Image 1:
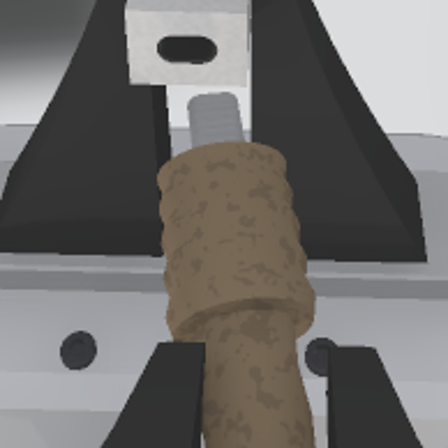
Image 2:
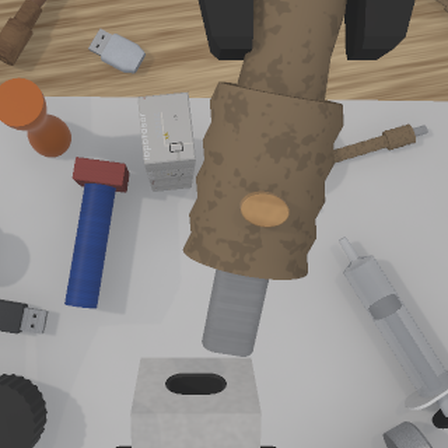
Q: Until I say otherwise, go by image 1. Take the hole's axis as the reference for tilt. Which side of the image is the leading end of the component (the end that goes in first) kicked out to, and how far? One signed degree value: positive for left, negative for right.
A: 10°

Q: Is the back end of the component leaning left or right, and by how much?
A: Right, 10°

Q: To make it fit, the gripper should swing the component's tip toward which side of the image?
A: Right

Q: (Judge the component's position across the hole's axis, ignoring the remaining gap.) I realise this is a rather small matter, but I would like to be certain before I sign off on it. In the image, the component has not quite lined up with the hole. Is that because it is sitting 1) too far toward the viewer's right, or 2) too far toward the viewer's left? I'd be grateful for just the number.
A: 1

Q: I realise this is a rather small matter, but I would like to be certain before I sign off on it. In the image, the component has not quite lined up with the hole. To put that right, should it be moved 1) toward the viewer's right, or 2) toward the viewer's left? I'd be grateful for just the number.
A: 2

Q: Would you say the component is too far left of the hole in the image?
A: No

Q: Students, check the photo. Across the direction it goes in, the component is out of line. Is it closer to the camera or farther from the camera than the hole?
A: Farther
